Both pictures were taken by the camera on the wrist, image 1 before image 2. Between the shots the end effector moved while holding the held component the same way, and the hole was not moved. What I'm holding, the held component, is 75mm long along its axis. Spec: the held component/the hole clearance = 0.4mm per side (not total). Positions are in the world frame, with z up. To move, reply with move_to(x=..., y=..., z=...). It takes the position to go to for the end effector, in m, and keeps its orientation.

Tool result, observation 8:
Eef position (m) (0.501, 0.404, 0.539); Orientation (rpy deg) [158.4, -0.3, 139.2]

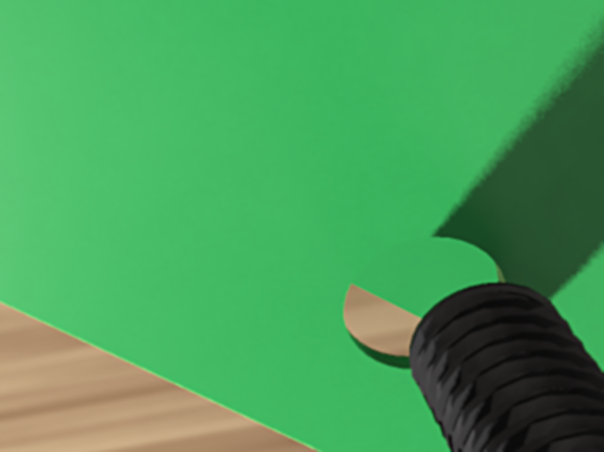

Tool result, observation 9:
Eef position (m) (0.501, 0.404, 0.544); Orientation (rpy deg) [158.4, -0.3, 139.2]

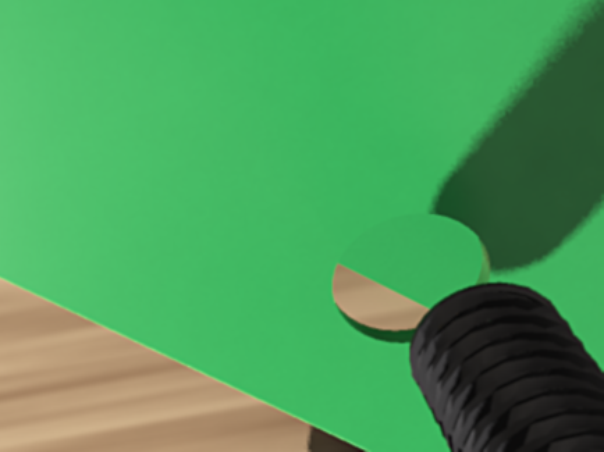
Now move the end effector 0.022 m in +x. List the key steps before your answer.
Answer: Now at (0.501, 0.404, 0.544)
Move by (0.022, 0.000, 0.000)
x: 0.501 + 0.022 = 0.523
y: 0.404 + 0.000 = 0.404
z: 0.544 + 0.000 = 0.544
So: move_to(x=0.523, y=0.404, z=0.544)

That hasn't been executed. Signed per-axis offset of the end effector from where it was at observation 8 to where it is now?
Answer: (0.000, 0.000, 0.005)

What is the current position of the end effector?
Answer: (0.501, 0.404, 0.544)

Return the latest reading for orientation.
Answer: [158.4, -0.3, 139.2]
